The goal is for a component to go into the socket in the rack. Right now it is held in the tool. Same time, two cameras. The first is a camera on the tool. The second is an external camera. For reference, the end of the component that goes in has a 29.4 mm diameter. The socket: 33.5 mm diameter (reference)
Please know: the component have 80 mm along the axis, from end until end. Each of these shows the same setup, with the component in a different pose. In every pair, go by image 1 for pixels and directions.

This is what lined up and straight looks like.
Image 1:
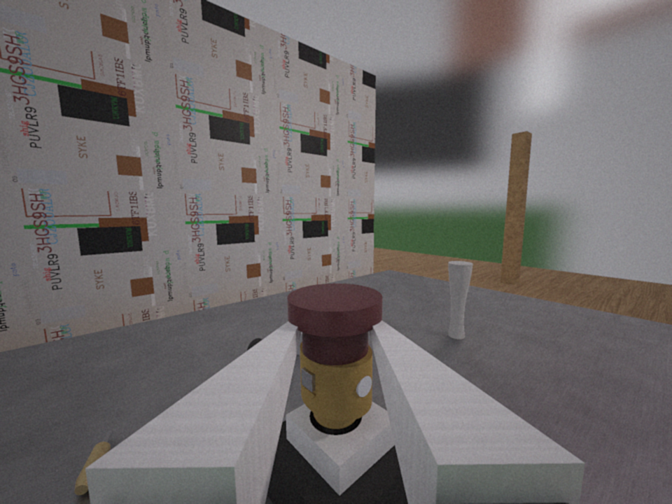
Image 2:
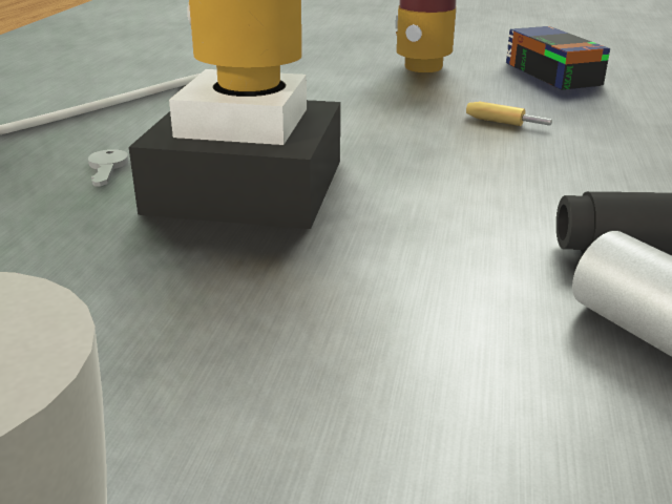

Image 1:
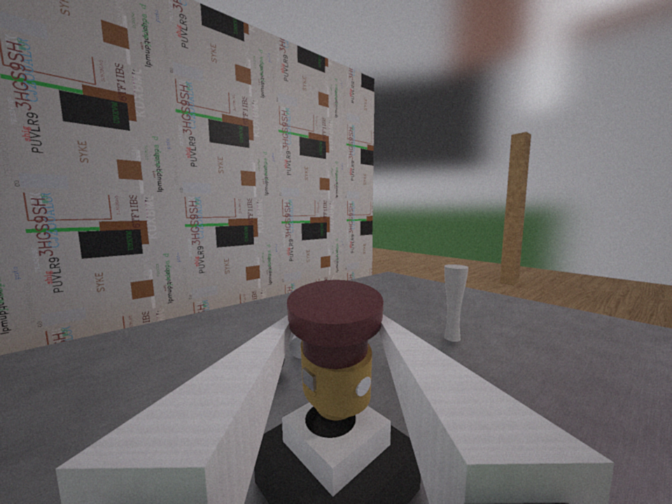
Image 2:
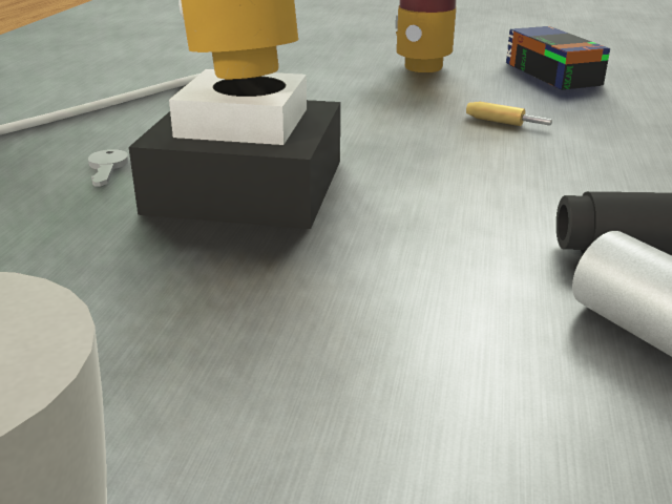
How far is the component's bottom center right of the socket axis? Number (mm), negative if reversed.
3.8

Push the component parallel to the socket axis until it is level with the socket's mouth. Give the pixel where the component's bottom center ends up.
(336, 412)

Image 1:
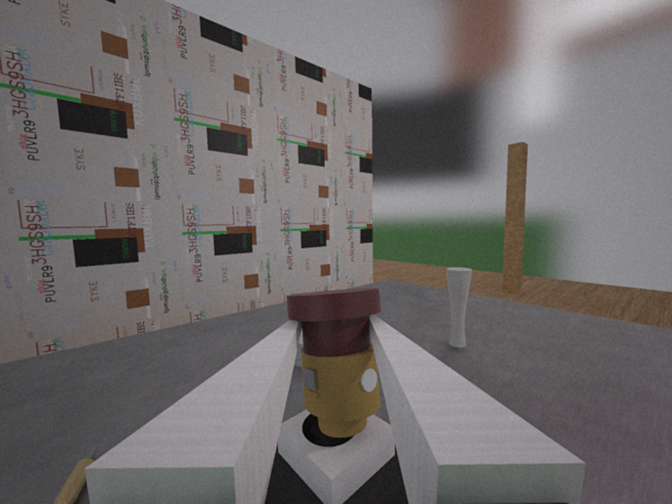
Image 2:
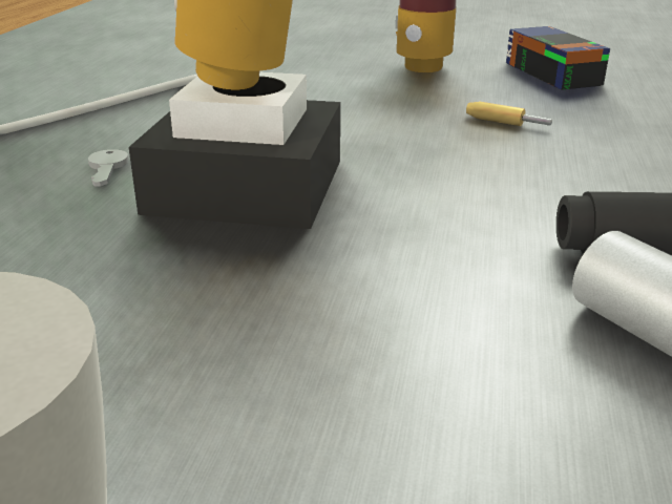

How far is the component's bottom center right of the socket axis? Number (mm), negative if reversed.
8.3

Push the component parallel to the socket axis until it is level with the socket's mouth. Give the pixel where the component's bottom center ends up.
(343, 431)

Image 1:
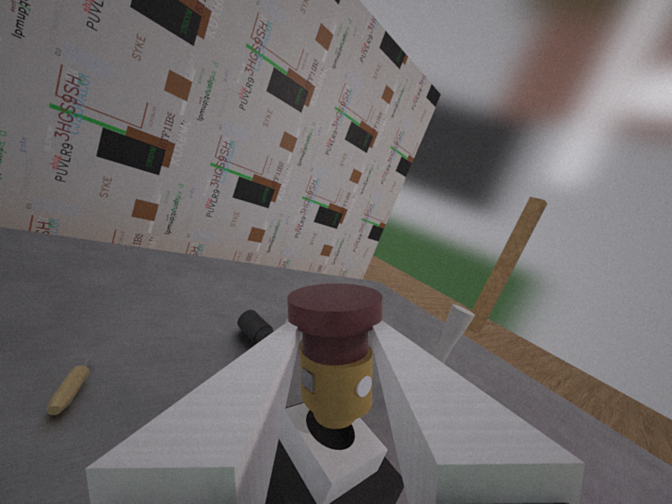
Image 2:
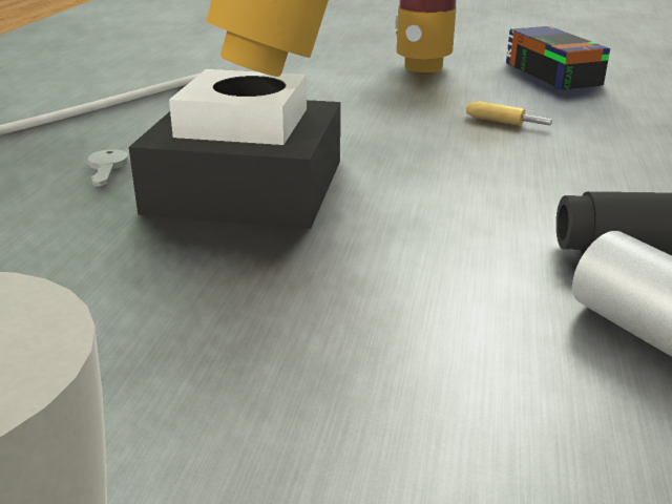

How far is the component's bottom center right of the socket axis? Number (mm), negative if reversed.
-0.5

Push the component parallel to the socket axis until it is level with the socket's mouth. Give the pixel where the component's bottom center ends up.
(330, 424)

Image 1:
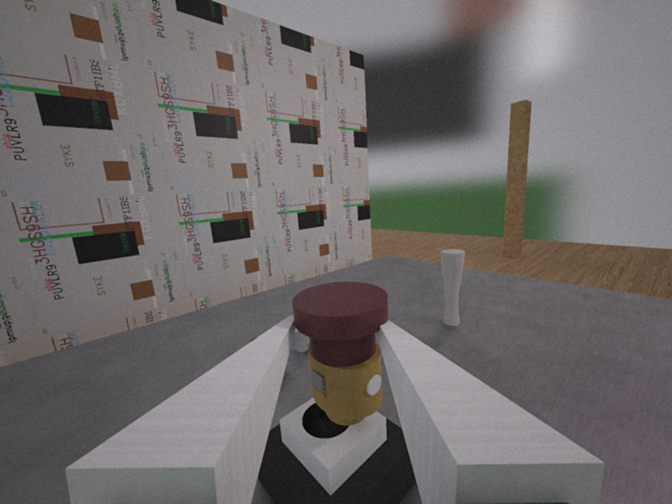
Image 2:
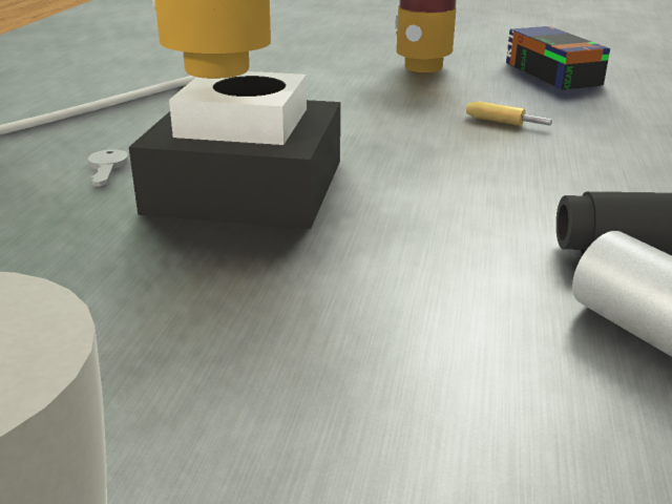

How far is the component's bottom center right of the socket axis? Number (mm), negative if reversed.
14.2

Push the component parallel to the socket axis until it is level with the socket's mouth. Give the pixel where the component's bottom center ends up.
(348, 420)
